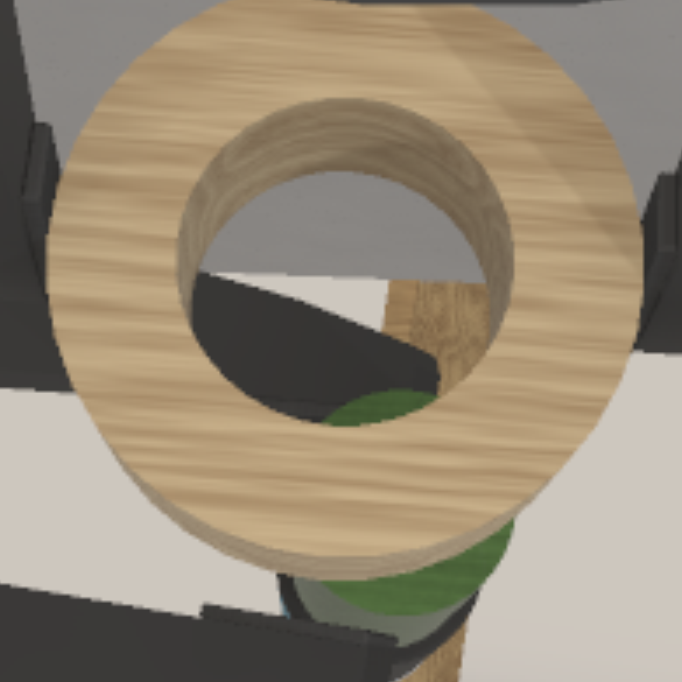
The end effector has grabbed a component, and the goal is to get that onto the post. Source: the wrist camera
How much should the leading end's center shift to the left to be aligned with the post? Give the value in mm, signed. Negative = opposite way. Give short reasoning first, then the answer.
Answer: Leading end at [340, 316], post at [402, 502]
Gap along the axis ≈ 7.1 mm
Pushed straight on, it lands at [338, 333]
Its miss has a component of 62.1 px to the left
Scale that way ≈ 10.99 px/mm
Offset = 62.1 / 10.99 = 5.7 mm
Answer: -5.7

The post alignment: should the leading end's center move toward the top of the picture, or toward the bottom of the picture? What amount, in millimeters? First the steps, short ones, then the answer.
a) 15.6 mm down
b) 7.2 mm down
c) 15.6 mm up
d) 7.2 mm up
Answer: Leading end at [340, 316], post at [402, 502]
Gap along the axis ≈ 7.1 mm
Pushed straight on, it lands at [338, 333]
Its miss has a component of 168.5 px toward the top of the picture
Scale that way ≈ 10.81 px/mm
Offset = 168.5 / 10.81 = 15.6 mm
Answer: a
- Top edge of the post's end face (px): [400, 390]
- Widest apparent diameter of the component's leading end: 529 px
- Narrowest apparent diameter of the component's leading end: 512 px
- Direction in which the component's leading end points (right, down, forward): [0.01, 0.18, 0.98]
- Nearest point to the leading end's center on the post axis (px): [406, 491]
